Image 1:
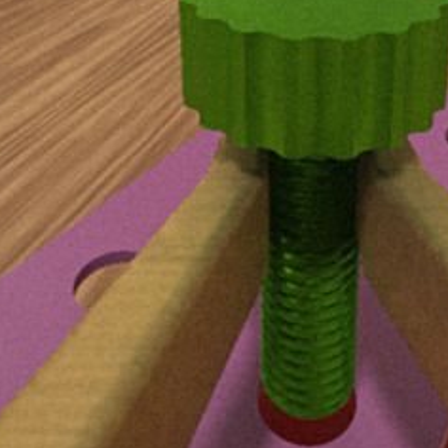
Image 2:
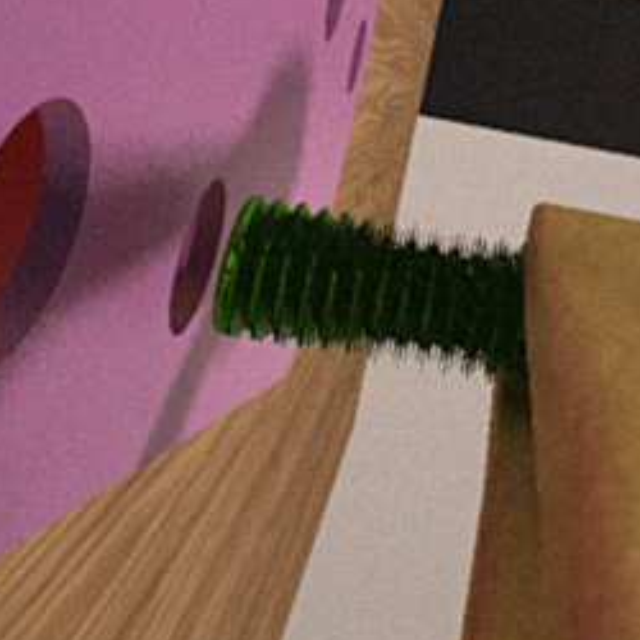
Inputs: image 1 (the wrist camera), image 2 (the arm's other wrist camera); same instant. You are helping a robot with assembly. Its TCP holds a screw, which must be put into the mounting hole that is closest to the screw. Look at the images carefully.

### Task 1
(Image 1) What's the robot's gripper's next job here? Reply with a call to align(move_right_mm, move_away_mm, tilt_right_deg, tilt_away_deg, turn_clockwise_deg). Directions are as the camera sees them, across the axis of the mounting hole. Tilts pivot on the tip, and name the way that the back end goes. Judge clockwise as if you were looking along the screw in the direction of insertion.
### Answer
align(-0.1, -0.1, 0, 0, 0)
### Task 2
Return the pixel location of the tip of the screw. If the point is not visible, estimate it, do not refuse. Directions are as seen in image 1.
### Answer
(307, 377)
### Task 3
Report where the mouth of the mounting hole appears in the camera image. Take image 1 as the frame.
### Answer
(306, 396)
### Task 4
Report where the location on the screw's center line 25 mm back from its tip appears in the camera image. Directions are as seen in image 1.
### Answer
(309, 254)
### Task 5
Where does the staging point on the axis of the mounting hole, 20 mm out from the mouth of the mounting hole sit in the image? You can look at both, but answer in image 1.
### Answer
(308, 301)
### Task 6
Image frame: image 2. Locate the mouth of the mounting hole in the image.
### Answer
(199, 255)
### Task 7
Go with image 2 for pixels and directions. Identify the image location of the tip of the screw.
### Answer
(235, 262)
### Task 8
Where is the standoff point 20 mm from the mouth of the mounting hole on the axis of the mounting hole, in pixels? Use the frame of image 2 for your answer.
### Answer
(377, 287)
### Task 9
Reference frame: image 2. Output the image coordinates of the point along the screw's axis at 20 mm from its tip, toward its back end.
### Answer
(413, 294)
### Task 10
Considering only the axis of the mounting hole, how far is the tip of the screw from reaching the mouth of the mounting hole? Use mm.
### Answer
4.0 mm
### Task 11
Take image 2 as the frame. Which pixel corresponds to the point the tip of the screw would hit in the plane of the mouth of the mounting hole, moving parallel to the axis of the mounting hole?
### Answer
(199, 255)
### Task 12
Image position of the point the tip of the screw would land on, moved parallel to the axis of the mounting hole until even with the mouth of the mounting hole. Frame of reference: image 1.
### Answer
(307, 395)
